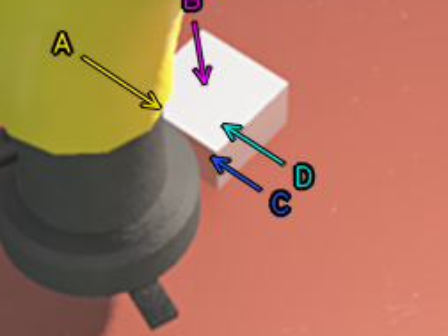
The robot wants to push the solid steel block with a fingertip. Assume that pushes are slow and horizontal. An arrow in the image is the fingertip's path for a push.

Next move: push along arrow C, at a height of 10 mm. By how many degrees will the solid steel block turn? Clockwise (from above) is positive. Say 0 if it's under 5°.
18
